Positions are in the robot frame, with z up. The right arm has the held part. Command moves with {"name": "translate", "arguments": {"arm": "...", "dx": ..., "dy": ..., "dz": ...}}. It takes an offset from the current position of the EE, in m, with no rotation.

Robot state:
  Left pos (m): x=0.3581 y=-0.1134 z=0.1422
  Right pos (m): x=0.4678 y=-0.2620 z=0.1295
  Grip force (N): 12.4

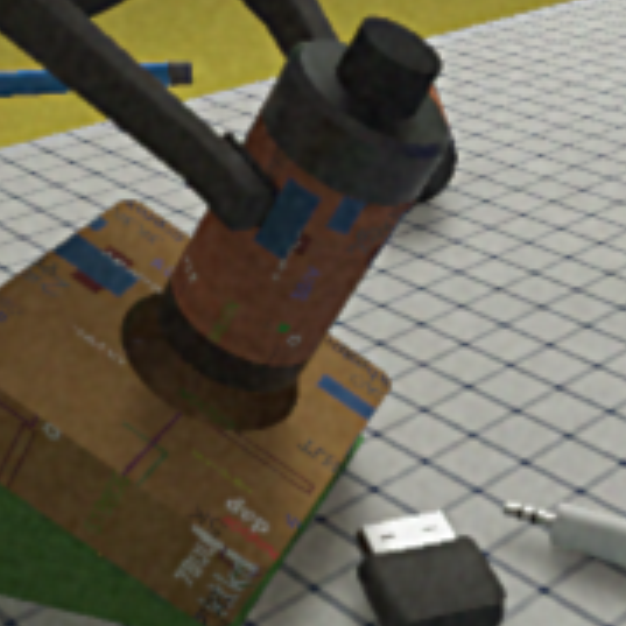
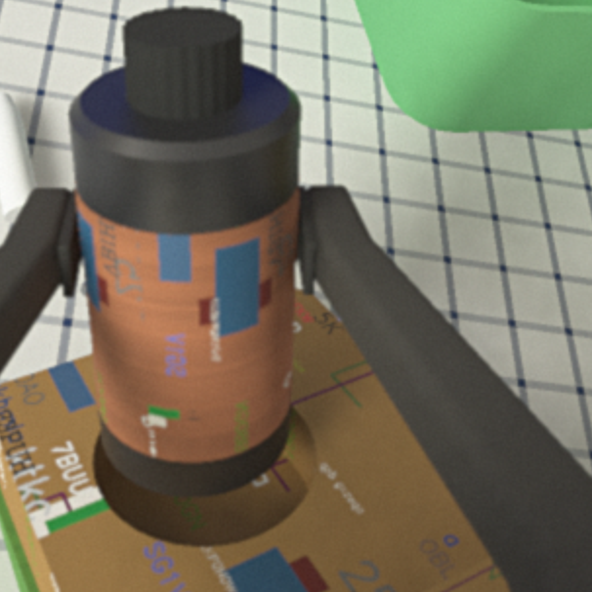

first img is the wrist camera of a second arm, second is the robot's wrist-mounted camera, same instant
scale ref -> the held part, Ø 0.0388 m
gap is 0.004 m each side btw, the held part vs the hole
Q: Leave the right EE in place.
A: {"name": "translate", "arguments": {"arm": "right", "dx": 0.0000, "dy": 0.0000, "dz": 0.0000}}
